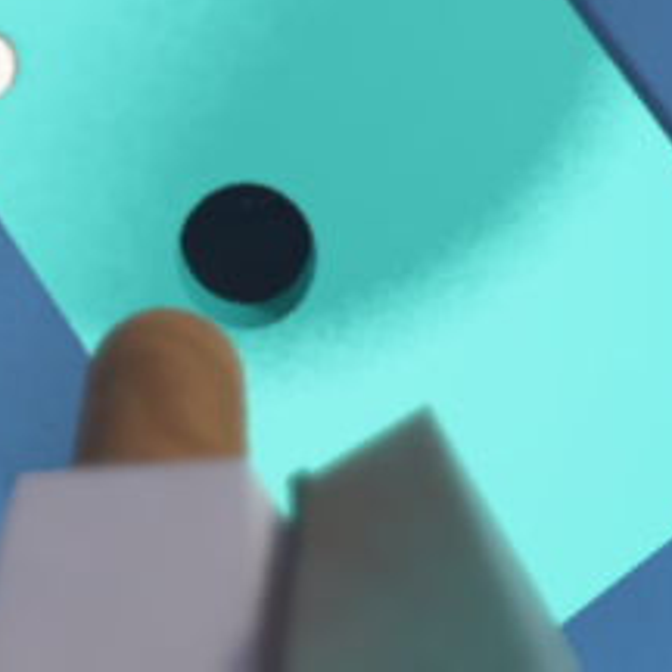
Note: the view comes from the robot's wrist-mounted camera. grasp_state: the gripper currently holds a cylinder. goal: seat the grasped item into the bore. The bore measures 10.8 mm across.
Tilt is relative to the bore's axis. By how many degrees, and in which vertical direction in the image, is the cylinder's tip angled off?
6° up
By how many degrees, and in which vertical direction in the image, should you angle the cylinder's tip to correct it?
6° down
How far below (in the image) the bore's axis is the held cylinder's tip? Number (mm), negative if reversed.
-2
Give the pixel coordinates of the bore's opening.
(246, 255)
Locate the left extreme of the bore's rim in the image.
(176, 255)
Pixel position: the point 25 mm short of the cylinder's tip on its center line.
(150, 629)
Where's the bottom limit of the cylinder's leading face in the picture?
(165, 474)
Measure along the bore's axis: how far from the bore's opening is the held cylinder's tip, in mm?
Can't tell exactly from nearly end-on: about 29 to 46 mm. A look from the side would help.
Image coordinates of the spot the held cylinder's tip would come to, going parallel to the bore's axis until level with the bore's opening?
(184, 225)
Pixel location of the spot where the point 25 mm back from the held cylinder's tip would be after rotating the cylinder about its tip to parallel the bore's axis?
(145, 565)
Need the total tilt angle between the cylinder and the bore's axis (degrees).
6°
